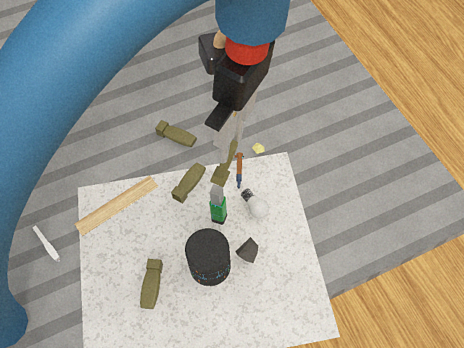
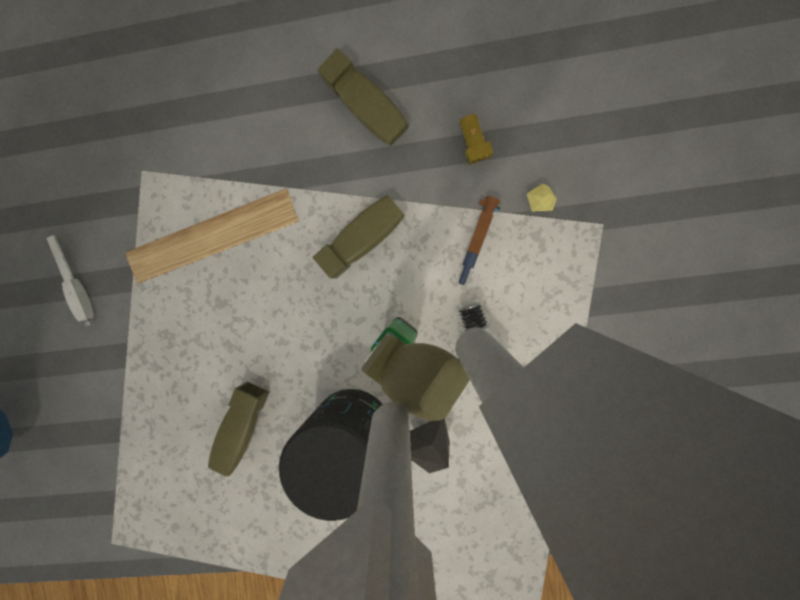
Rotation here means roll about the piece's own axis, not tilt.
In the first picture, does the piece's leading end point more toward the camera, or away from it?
away
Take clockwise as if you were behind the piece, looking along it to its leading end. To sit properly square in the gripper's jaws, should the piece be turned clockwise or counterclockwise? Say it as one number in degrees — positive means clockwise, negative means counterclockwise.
9
